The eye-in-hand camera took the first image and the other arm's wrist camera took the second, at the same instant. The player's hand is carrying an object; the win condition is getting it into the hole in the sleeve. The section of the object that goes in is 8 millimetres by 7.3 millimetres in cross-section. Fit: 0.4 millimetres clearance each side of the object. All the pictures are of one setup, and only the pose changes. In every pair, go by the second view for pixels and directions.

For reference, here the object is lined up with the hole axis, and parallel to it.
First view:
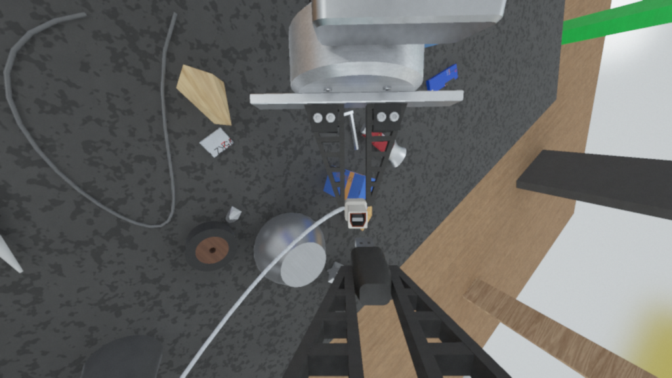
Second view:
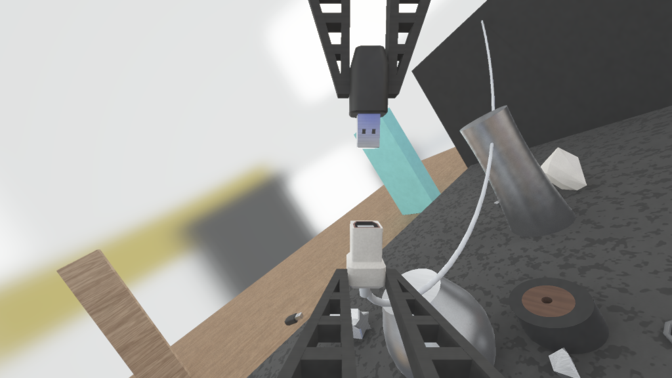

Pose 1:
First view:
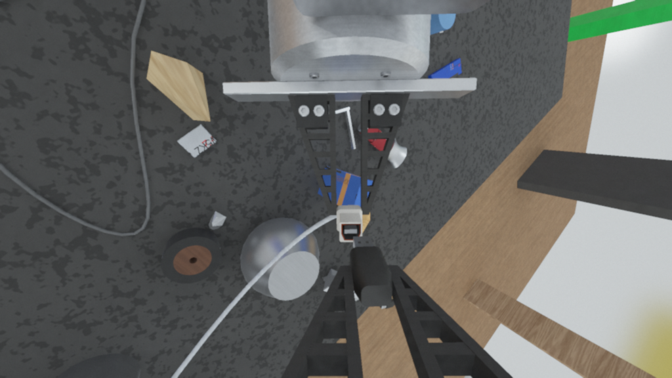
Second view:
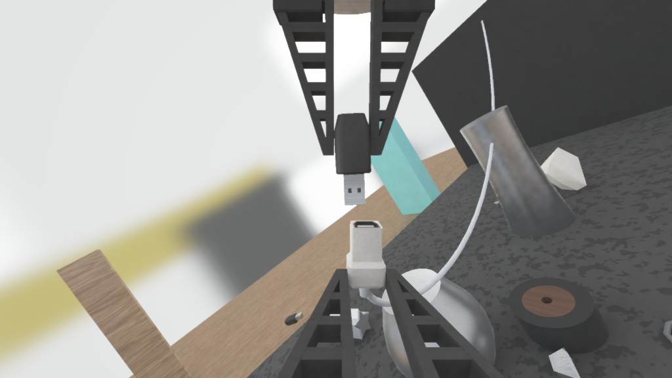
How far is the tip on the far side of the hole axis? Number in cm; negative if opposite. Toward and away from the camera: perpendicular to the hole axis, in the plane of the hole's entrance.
0.14
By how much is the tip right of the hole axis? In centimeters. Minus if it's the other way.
-0.46
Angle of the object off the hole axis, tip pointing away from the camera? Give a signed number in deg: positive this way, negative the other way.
-1.6
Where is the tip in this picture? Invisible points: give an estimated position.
(354, 203)
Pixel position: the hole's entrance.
(365, 224)
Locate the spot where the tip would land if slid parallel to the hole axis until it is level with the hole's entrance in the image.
(354, 223)

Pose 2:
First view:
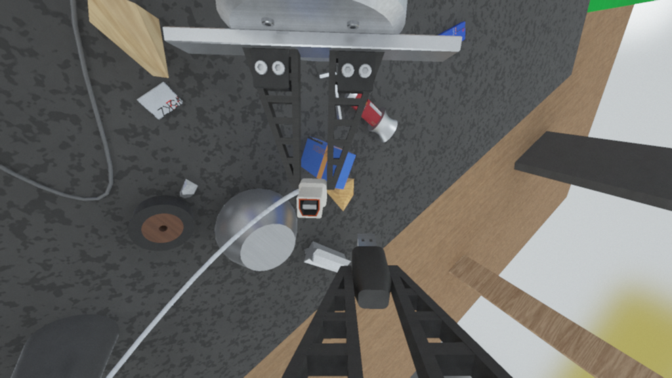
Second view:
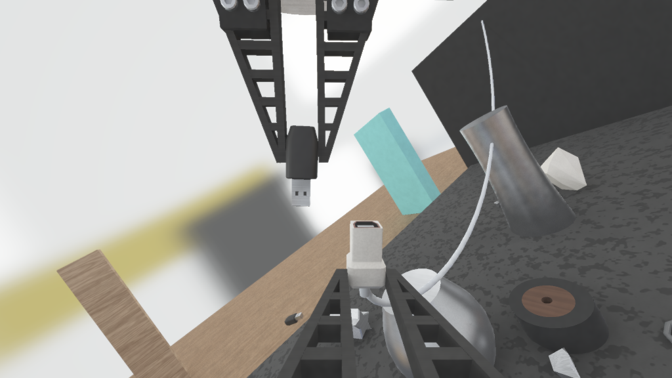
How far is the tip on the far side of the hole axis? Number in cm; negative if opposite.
1.40
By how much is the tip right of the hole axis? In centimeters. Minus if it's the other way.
-2.70
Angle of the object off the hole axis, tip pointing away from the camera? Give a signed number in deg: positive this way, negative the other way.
-0.4
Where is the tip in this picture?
(301, 204)
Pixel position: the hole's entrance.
(365, 224)
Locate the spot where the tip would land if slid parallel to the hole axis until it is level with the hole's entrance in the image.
(301, 215)

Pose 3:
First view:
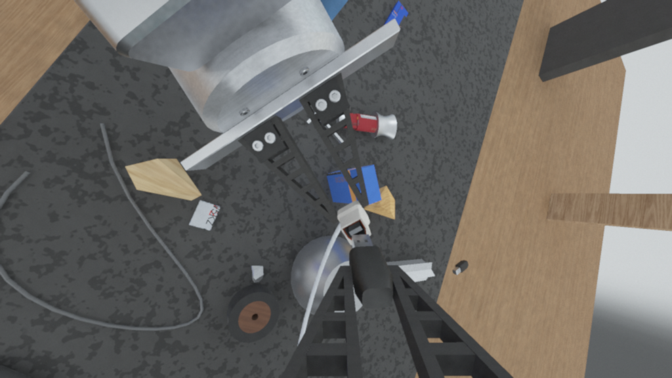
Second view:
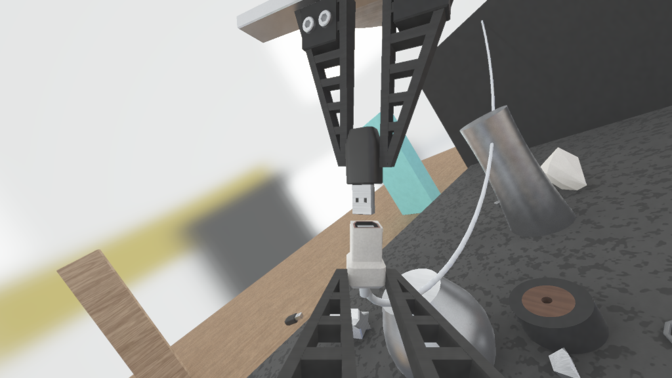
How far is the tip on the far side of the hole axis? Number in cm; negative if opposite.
0.37
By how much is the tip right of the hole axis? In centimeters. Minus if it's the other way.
-0.03
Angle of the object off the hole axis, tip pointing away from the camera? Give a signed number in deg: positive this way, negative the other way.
-6.4
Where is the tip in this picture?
(365, 213)
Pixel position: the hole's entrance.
(365, 224)
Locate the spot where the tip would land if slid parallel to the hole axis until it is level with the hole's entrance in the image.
(364, 221)
